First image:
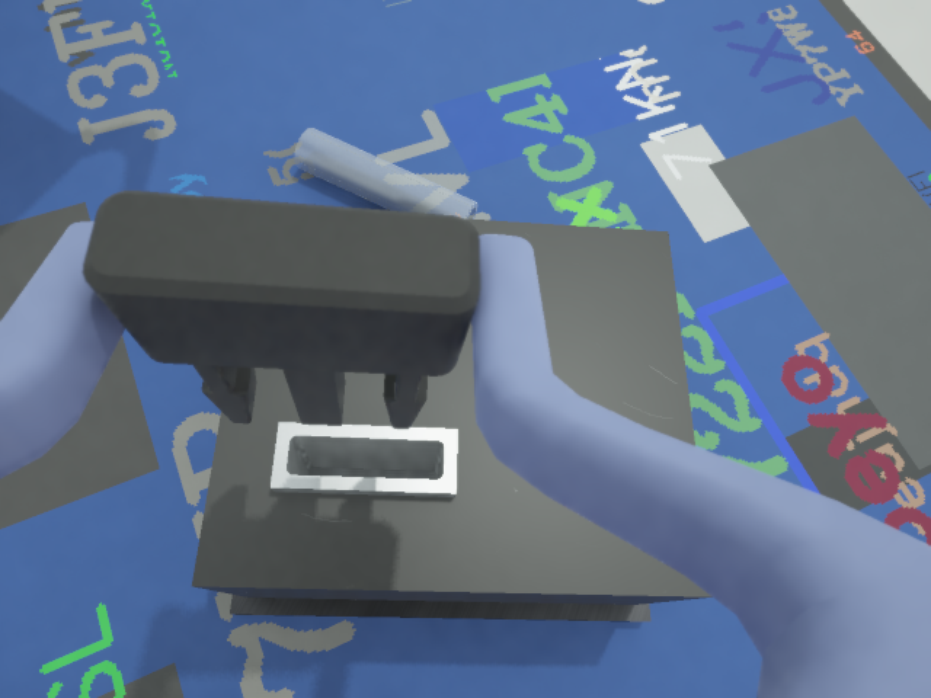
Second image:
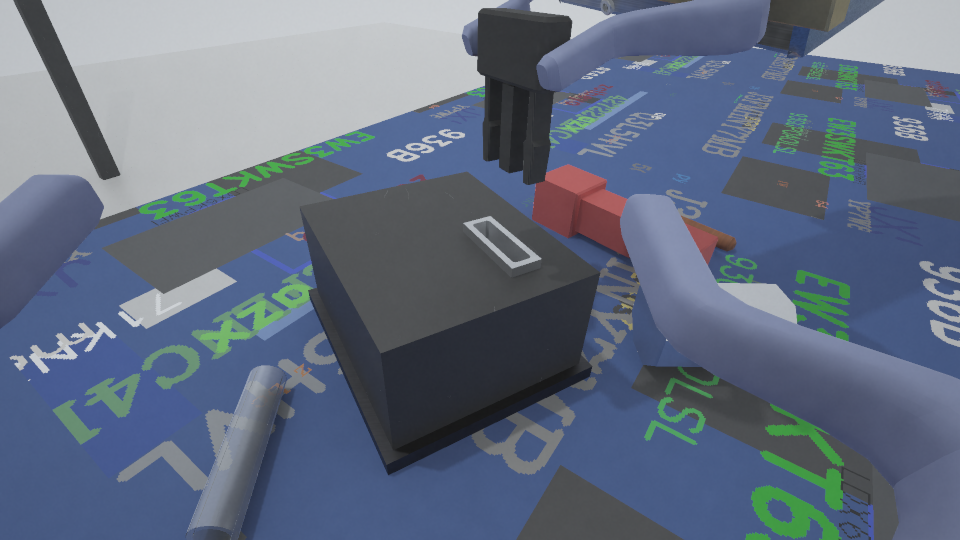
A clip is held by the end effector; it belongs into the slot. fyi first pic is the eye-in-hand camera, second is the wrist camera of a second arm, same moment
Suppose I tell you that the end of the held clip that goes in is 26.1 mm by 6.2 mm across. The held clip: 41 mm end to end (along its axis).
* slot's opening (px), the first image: (366,457)
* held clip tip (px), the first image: (324,404)
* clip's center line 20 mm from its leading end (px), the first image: (312,347)
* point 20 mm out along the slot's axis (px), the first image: (359,424)
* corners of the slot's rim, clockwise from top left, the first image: (290,435), (444,440), (443,479), (285,474)
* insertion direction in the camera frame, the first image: [-0.09, 0.39, 0.92]
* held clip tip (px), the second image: (512,169)
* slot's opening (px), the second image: (500,240)
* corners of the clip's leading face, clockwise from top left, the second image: (482,159), (499,156), (545,181), (527,185)
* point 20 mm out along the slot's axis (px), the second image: (504,185)
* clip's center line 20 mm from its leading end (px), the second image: (516,99)
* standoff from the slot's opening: 27.2 mm
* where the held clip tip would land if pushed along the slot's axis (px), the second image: (506,246)
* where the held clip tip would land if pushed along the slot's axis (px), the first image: (341,453)
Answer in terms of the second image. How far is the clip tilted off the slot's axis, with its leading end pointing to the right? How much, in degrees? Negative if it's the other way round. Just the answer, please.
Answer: 1
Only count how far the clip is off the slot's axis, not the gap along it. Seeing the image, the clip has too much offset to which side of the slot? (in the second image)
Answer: The right
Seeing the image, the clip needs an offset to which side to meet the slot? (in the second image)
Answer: The left
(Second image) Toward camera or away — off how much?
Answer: 3.9 mm toward the camera.
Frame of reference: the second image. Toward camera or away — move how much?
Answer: 3.9 mm away from the camera.
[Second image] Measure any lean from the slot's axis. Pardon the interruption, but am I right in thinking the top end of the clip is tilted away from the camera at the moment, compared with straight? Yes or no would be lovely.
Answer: Yes
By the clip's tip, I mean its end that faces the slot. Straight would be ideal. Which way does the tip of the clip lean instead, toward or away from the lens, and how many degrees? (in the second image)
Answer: Toward the lens, 2°
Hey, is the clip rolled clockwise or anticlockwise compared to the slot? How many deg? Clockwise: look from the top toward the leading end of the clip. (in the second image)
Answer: anticlockwise, 1 degree
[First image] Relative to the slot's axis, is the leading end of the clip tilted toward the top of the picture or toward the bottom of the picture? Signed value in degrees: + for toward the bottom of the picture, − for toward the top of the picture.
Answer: -1
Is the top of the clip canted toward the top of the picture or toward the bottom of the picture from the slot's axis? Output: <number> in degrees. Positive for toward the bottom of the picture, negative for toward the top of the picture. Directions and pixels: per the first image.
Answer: 1
